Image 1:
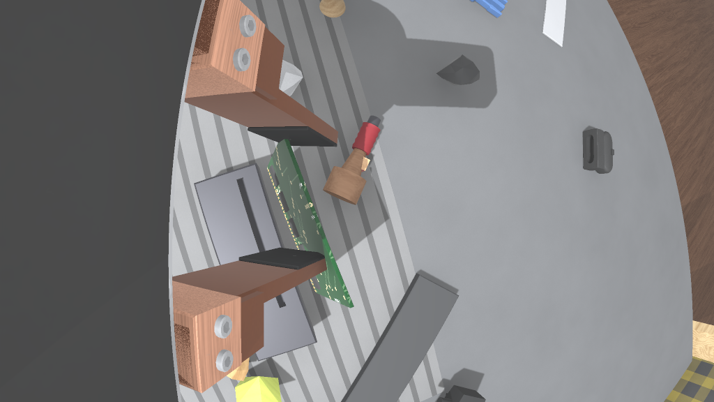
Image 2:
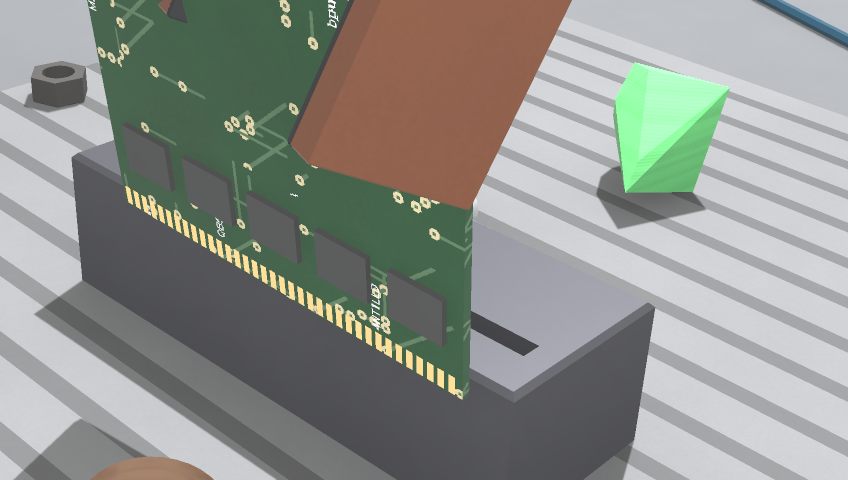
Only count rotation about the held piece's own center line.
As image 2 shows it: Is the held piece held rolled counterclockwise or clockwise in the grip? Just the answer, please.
counterclockwise

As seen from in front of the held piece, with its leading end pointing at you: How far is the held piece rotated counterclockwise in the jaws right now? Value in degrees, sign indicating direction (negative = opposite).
-24

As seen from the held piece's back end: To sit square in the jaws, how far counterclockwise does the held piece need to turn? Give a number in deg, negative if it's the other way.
-24

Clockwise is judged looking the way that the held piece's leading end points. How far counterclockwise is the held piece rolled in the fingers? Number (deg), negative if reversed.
+24
